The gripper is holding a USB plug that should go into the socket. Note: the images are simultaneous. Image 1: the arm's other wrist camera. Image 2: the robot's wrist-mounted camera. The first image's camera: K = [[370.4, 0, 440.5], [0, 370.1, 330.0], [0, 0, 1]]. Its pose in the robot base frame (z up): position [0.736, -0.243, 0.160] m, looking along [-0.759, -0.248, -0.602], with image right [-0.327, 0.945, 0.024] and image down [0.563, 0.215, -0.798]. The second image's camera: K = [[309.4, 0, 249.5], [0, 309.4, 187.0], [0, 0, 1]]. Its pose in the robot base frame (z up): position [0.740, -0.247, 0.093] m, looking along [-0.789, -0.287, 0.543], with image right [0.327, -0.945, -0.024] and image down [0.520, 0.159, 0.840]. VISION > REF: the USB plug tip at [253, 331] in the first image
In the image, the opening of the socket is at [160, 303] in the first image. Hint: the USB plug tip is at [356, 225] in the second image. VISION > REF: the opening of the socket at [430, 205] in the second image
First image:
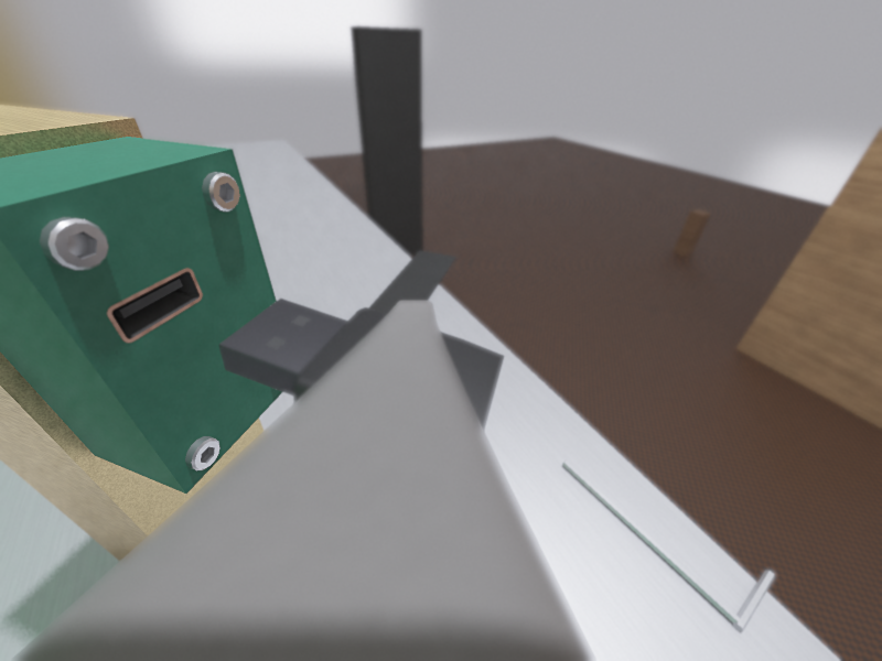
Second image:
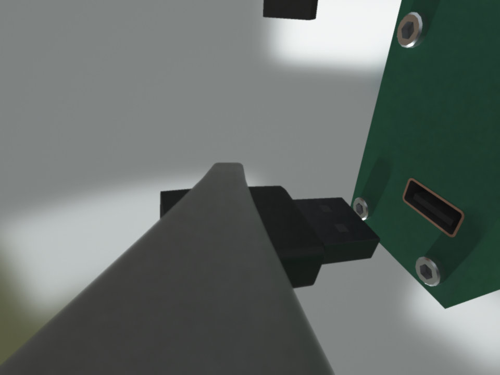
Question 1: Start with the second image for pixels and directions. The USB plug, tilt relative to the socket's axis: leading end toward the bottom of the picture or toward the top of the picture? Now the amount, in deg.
7 deg down

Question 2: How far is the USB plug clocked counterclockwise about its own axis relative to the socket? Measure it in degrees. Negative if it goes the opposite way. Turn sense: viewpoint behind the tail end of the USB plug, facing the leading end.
-1

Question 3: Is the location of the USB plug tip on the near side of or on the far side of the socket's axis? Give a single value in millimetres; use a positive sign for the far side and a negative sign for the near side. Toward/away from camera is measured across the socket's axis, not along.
-0.5

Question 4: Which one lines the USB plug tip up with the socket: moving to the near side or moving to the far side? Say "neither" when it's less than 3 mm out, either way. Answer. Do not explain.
neither

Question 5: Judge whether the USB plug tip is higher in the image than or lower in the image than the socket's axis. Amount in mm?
0.5 mm lower

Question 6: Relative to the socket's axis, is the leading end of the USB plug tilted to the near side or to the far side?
far side
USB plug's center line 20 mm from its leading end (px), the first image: [387, 379]
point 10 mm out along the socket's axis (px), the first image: [212, 317]
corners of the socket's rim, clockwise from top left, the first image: [109, 311], [188, 270], [200, 297], [127, 340]
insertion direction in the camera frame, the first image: [-0.94, -0.22, 0.25]
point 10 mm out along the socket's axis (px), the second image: [389, 215]
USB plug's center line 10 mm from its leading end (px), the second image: [307, 229]
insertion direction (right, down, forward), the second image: [0.94, -0.16, 0.29]
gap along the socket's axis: 17.9 mm
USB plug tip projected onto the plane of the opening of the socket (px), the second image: [433, 208]
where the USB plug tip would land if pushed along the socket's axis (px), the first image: [155, 305]
